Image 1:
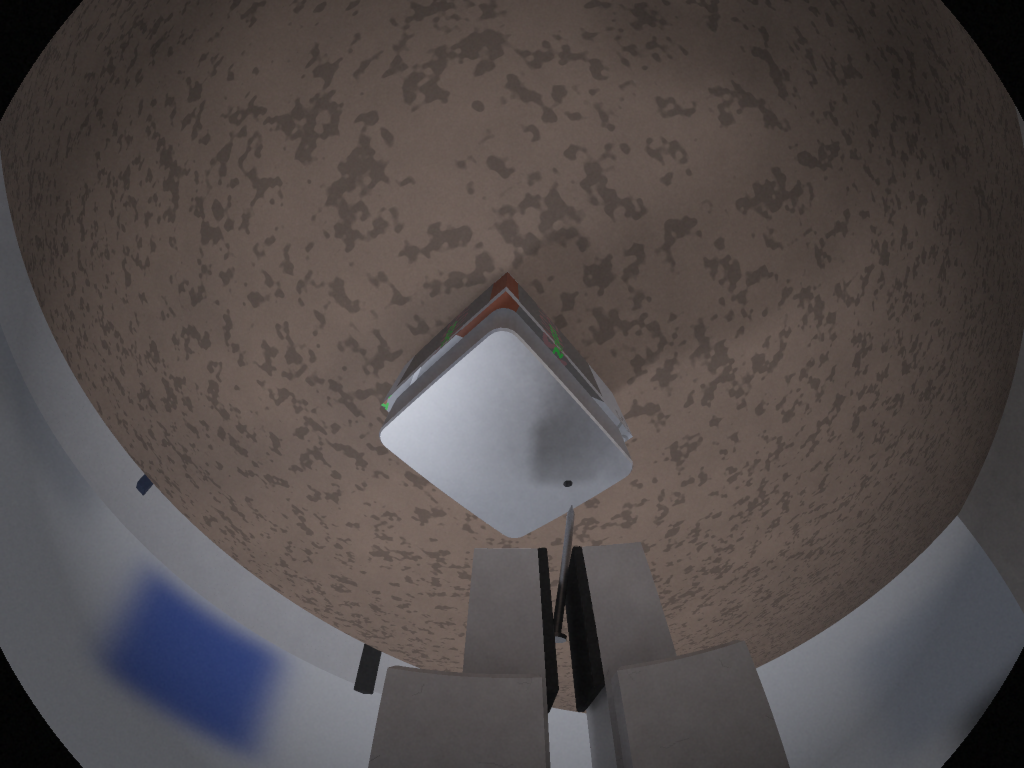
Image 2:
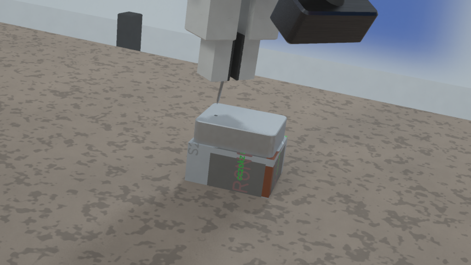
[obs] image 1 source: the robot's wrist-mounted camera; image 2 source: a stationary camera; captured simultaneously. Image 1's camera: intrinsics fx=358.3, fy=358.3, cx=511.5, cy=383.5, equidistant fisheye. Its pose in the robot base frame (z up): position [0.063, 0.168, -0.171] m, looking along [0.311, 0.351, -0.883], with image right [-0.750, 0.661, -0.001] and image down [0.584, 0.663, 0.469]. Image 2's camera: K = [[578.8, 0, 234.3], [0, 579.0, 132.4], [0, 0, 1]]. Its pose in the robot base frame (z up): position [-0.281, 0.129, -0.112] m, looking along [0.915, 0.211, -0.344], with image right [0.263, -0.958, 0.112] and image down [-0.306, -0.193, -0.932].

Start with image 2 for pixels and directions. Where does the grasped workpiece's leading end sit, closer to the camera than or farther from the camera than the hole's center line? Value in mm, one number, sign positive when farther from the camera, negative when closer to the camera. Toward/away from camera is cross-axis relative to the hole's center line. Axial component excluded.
0.0

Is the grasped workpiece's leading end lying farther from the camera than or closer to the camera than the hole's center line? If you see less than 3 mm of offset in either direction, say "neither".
neither

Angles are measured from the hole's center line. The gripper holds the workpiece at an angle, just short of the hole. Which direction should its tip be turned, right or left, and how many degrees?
Right, 8 degrees

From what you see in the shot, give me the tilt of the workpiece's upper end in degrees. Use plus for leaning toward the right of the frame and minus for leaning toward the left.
8°

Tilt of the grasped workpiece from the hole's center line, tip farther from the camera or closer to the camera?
Closer

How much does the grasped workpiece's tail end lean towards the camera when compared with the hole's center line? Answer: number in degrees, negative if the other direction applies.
-9
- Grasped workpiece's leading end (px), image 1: [571, 505]
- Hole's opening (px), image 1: [567, 483]
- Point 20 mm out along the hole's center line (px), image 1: [577, 539]
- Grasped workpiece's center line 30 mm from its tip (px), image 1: [559, 607]
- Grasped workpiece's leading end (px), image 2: [217, 104]
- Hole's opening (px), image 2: [215, 115]
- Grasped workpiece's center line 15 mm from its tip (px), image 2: [222, 83]
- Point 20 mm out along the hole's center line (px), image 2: [218, 88]
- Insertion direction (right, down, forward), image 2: [-0.11, 0.93, 0.34]
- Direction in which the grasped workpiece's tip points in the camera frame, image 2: [-0.24, 0.95, 0.19]
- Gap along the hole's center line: 8.5 mm
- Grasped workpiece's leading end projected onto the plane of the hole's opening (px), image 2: [215, 115]
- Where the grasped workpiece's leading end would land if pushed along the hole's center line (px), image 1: [568, 483]
